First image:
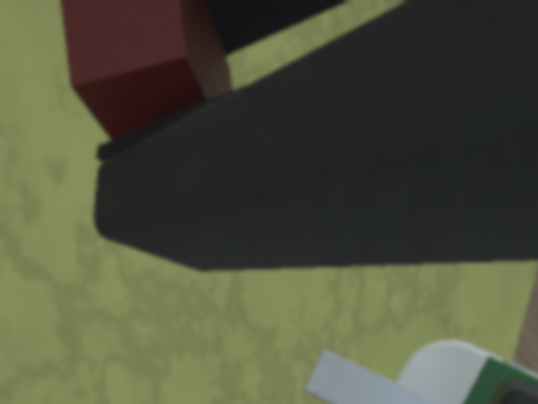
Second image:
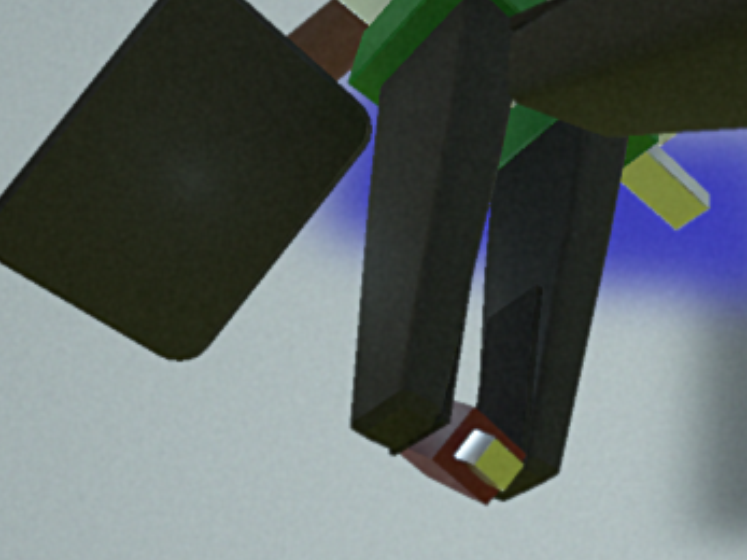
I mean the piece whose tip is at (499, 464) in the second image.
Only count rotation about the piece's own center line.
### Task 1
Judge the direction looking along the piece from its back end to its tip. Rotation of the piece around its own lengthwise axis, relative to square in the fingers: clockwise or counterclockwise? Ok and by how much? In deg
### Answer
13.4° counterclockwise
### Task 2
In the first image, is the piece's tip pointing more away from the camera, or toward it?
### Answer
away
